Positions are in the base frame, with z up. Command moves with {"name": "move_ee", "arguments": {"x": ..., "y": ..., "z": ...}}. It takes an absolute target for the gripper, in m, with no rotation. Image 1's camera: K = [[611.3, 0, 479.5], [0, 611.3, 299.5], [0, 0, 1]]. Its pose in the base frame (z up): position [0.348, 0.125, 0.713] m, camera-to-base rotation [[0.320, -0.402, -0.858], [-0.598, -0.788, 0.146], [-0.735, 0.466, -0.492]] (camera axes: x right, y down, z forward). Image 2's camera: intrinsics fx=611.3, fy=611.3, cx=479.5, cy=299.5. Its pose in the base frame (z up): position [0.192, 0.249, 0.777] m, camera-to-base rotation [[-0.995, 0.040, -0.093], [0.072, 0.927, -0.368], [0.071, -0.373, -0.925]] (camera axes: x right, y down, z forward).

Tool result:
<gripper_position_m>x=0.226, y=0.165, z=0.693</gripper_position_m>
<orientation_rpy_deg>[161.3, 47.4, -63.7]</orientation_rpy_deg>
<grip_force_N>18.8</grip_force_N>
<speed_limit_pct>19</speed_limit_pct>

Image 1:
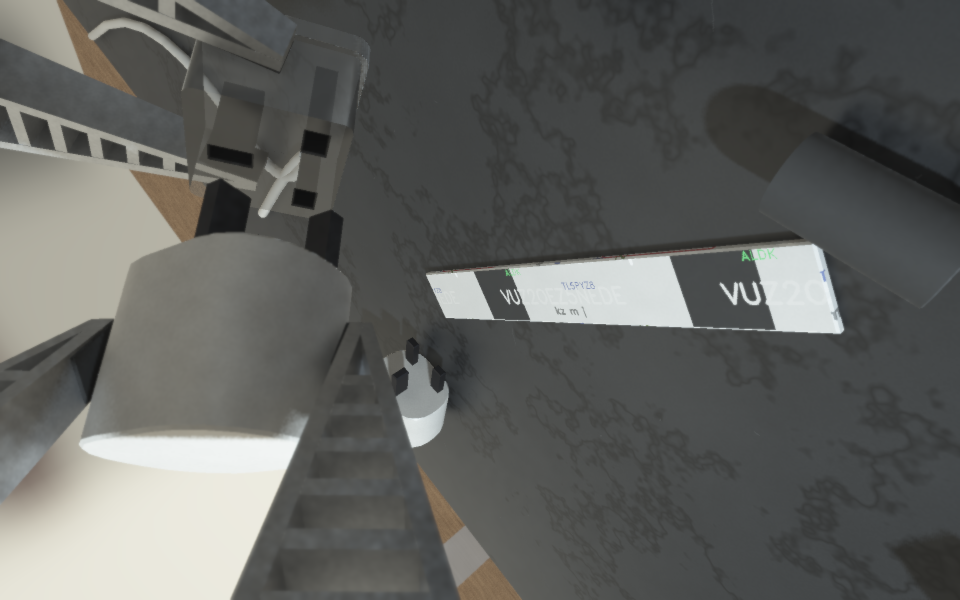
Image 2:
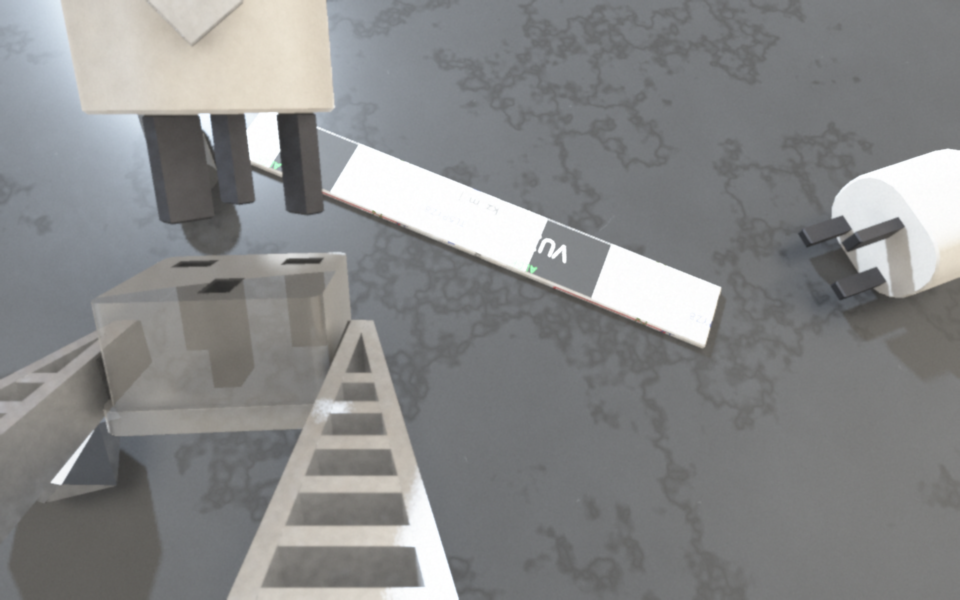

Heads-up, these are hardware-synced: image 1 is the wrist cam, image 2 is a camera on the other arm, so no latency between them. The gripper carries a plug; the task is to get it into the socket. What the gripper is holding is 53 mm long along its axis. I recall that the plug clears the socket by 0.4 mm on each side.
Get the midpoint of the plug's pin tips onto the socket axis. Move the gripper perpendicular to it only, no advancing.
{"name": "move_ee", "arguments": {"x": 0.226, "y": 0.165, "z": 0.693}}
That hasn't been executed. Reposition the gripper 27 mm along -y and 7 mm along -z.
{"name": "move_ee", "arguments": {"x": 0.226, "y": 0.138, "z": 0.686}}
